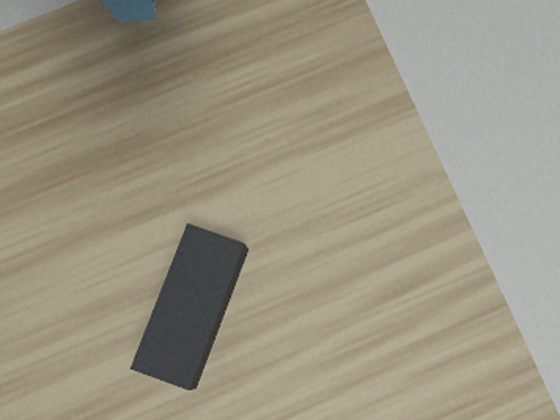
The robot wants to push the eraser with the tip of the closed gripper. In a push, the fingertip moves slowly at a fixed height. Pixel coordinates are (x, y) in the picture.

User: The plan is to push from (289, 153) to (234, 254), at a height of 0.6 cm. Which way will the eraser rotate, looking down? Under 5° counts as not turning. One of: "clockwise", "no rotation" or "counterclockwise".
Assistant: no rotation
